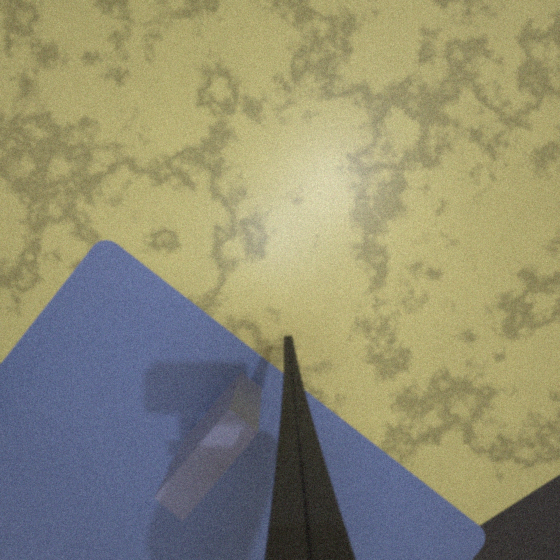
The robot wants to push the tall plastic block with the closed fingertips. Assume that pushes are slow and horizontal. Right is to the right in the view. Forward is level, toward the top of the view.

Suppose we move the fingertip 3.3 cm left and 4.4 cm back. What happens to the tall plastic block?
It slides along with almost no turn.

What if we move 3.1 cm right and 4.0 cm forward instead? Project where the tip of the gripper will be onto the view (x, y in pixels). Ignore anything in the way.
(342, 268)

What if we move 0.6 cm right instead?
(298, 338)
